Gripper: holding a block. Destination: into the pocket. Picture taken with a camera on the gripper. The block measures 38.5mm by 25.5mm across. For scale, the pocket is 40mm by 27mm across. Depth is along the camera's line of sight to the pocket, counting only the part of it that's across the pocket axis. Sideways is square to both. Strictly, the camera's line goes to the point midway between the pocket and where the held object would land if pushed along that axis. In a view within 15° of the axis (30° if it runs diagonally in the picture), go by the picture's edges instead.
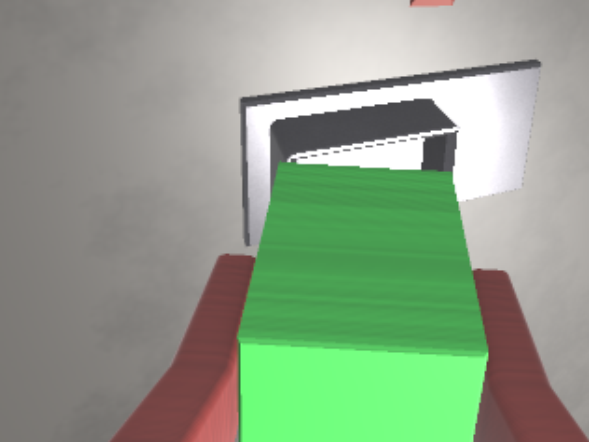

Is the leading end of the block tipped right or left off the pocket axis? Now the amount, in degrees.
19° right

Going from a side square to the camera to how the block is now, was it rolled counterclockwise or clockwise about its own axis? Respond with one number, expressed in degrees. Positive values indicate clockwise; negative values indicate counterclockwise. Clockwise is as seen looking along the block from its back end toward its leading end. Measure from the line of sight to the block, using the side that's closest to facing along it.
2

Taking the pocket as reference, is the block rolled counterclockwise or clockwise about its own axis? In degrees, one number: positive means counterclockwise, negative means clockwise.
-1

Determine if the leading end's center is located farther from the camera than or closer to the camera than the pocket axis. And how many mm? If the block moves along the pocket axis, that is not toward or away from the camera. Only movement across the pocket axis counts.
8.3 mm closer

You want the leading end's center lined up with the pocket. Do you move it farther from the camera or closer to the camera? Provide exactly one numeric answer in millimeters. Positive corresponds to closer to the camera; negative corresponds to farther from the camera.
-8.3

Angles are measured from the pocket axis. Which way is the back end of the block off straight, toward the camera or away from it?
Toward the camera, by 10°.

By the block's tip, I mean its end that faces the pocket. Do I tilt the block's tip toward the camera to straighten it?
Yes.

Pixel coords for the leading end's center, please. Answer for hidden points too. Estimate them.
(362, 212)

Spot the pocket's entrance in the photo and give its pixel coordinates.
(375, 196)

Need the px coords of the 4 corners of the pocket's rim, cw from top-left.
(299, 164), (450, 138), (441, 224), (298, 256)

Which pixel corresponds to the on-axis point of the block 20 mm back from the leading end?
(360, 276)

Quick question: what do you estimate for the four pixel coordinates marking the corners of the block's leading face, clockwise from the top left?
(282, 162), (448, 172), (437, 259), (280, 249)

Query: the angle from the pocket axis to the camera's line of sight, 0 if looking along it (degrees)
43

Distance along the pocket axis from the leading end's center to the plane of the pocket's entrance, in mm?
10.9 mm

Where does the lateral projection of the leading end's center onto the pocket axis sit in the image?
(392, 223)

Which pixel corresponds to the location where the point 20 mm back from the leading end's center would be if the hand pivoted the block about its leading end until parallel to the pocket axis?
(396, 272)

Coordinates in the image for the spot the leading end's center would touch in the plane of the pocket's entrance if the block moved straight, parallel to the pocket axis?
(346, 185)
